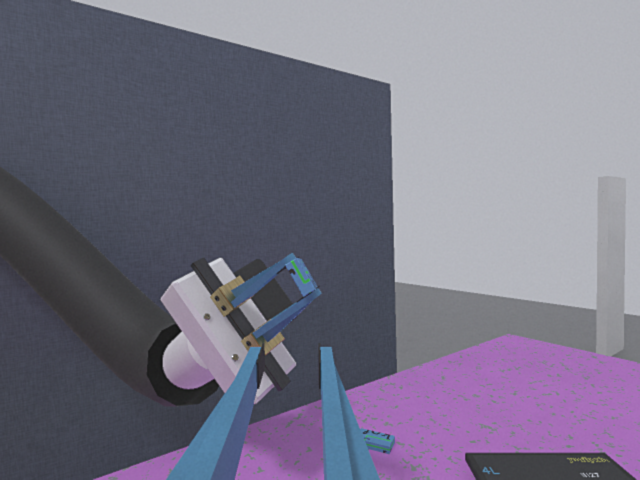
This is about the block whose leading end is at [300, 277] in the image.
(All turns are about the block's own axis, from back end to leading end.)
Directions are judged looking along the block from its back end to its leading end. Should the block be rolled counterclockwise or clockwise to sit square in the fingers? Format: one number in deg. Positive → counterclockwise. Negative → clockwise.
-6
